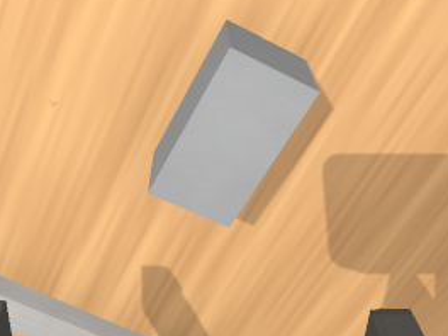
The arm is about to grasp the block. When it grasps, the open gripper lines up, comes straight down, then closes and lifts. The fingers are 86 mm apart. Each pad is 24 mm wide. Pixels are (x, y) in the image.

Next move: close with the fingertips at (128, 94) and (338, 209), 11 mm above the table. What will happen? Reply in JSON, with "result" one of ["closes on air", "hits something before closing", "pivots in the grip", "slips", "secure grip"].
{"result": "secure grip"}
